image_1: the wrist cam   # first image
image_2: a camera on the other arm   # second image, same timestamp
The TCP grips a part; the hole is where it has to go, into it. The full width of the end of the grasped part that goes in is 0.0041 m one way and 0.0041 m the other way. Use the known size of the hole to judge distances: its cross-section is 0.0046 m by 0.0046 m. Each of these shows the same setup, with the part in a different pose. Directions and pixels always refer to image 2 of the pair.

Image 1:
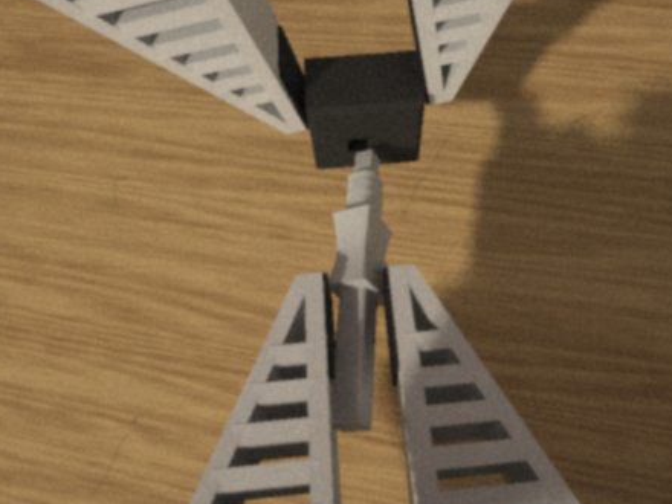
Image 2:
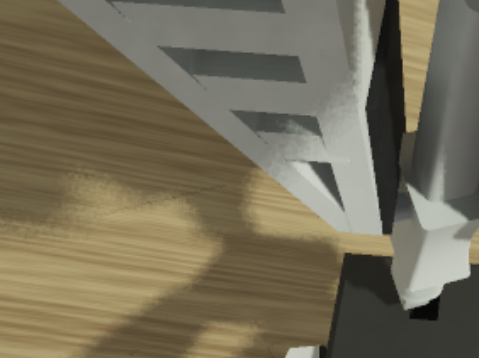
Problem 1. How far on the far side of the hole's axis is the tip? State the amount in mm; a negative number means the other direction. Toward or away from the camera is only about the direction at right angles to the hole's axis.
0.6
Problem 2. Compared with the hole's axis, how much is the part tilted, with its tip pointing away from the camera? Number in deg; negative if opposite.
5
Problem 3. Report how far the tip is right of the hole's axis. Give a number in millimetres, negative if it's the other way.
-1.9

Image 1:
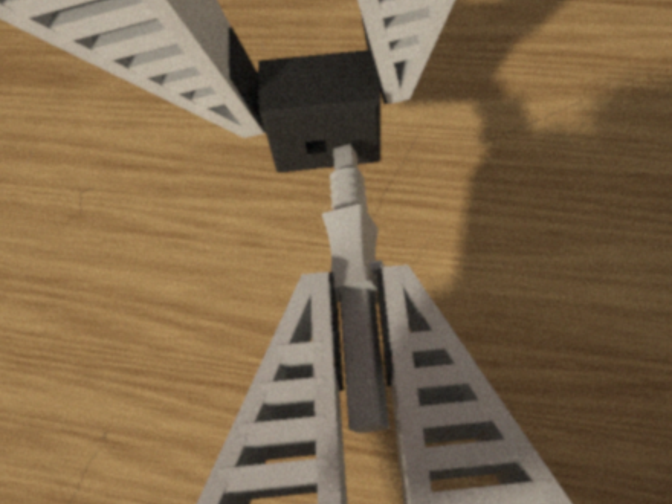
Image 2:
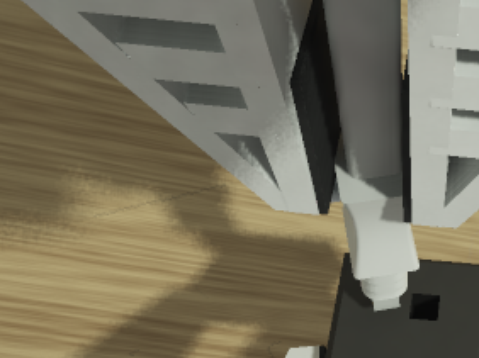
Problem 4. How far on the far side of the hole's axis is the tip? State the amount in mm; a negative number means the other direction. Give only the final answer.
1.1
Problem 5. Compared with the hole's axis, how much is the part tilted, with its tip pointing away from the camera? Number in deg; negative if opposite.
-1
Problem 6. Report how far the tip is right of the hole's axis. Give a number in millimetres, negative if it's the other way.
-6.3

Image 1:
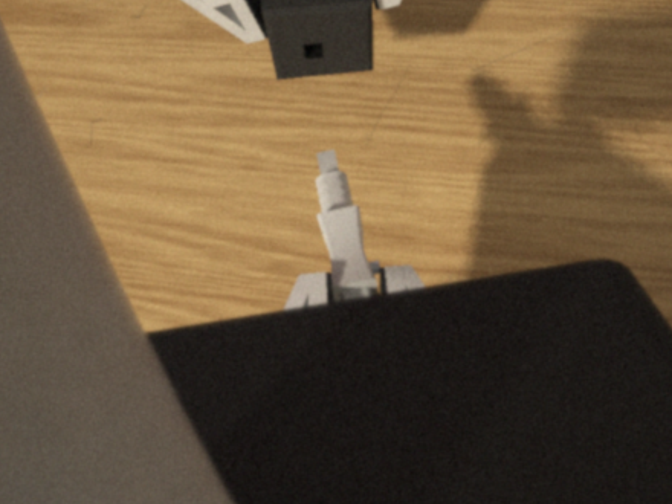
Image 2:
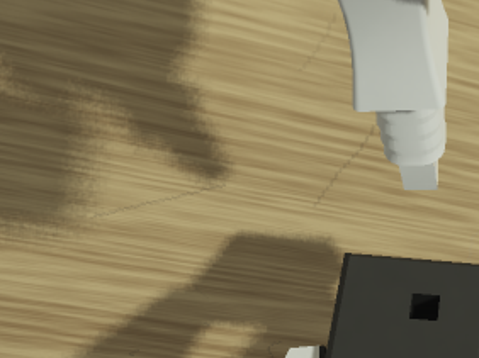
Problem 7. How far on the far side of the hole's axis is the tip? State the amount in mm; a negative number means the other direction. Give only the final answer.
3.6
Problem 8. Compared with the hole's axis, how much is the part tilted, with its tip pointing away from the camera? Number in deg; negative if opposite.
1
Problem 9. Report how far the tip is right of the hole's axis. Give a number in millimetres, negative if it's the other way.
0.1

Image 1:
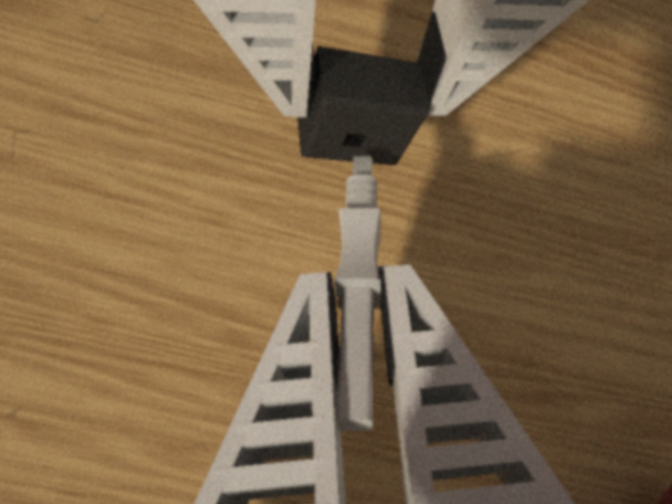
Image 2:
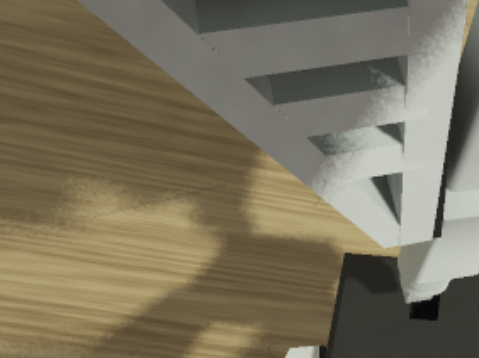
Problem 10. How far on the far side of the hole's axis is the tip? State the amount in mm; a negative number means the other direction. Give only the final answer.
0.1
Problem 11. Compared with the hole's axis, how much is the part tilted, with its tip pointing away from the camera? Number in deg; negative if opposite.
6
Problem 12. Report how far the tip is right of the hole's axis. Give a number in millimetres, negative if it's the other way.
-1.4
